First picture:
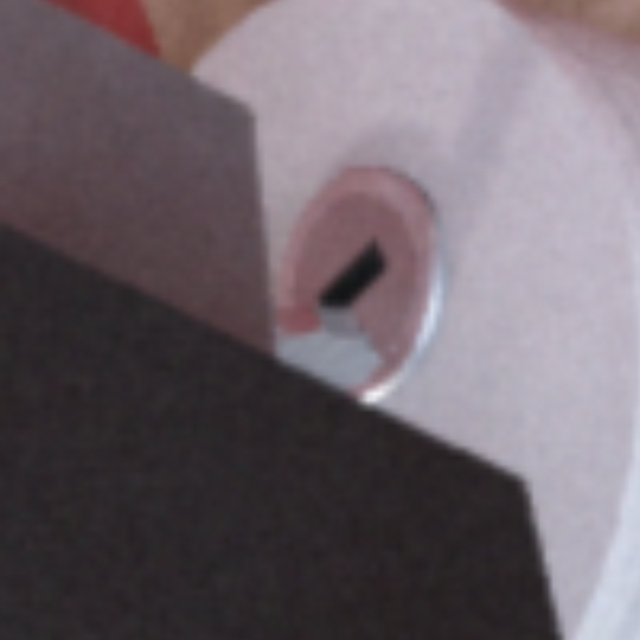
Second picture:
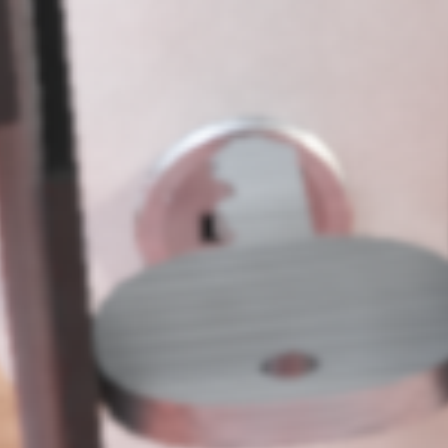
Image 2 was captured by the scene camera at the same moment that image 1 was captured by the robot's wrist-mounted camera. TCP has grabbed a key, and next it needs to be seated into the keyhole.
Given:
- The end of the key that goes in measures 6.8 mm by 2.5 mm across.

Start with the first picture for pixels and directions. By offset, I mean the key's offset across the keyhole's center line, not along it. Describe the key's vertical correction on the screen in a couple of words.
Move it up
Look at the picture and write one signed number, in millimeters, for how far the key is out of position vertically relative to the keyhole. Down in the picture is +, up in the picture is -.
+5 mm
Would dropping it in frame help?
No
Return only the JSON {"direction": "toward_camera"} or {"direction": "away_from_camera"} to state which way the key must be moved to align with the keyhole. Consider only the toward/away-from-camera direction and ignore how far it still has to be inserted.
{"direction": "away_from_camera"}
